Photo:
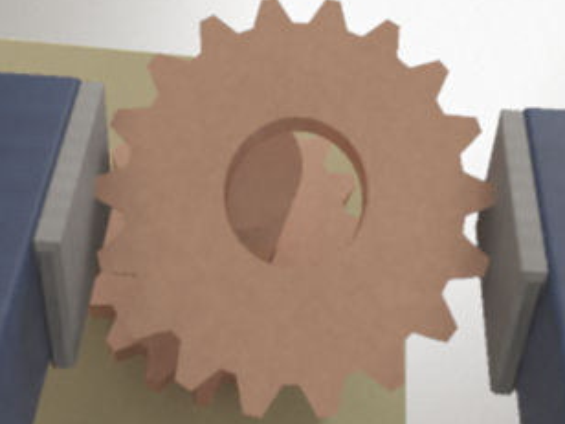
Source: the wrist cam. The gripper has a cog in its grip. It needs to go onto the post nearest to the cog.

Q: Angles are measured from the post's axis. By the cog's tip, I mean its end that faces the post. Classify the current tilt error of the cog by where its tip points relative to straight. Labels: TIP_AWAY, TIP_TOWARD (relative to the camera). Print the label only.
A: TIP_AWAY
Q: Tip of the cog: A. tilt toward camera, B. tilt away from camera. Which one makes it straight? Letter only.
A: A
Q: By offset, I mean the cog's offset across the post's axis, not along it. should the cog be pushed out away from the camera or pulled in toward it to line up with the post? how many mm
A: pushed out away from the camera, 2.6 mm
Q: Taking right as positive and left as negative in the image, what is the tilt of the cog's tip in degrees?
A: 3°
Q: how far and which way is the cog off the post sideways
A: 5.7 mm right
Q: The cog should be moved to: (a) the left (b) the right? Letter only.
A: a
